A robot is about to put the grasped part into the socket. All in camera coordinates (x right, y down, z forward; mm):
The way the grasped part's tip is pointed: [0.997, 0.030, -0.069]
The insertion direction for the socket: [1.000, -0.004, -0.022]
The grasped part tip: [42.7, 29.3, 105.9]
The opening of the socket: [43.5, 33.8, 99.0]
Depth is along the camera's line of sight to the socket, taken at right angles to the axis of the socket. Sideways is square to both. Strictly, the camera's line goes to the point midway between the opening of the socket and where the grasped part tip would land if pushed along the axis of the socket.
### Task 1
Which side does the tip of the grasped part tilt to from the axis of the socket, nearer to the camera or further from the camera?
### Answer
nearer
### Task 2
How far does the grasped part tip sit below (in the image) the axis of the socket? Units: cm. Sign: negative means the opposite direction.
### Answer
-0.6
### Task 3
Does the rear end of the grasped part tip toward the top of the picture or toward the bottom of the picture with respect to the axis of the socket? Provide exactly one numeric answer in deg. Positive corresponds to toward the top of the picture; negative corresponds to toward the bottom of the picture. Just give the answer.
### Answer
2.7
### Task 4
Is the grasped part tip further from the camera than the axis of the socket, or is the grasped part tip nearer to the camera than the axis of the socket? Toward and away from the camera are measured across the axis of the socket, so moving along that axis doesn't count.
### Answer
further
